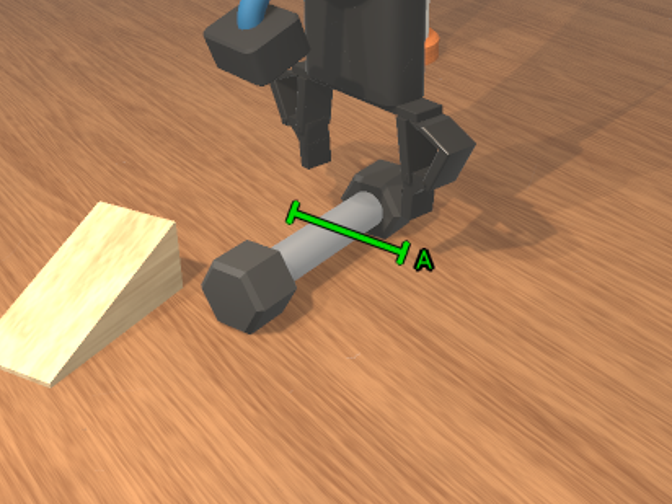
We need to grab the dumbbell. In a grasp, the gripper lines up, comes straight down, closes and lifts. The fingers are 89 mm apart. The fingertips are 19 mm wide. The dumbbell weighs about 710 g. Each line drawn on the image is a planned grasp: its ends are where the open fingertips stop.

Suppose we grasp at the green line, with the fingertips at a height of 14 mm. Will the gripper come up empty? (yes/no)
no
